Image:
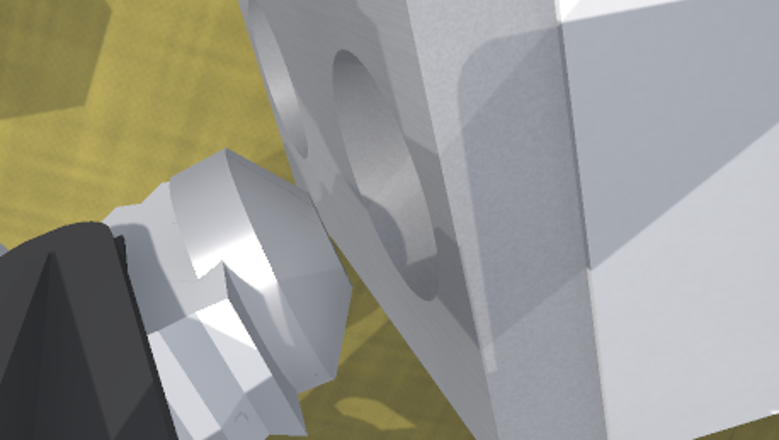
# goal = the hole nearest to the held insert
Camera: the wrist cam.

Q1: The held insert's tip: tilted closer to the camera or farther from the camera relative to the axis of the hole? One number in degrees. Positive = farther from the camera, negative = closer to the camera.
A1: -8
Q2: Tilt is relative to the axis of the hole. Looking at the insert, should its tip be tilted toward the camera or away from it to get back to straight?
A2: away
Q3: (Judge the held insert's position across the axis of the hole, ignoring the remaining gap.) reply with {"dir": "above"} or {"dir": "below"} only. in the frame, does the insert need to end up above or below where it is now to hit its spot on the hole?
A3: {"dir": "above"}
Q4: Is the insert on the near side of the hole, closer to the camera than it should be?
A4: Yes
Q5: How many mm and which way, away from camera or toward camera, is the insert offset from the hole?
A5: 6.2 mm toward the camera.
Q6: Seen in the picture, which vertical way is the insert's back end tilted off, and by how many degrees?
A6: Down, 5°
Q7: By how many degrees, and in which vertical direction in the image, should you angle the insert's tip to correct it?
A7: 5° down
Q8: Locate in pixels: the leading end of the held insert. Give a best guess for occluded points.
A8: x=330, y=239
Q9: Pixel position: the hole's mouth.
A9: x=381, y=178
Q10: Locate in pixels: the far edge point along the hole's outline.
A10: x=359, y=190
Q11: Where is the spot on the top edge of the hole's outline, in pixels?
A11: x=335, y=54
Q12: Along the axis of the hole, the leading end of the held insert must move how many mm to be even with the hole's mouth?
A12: 8.9 mm
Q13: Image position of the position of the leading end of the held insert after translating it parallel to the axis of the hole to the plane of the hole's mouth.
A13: x=406, y=210
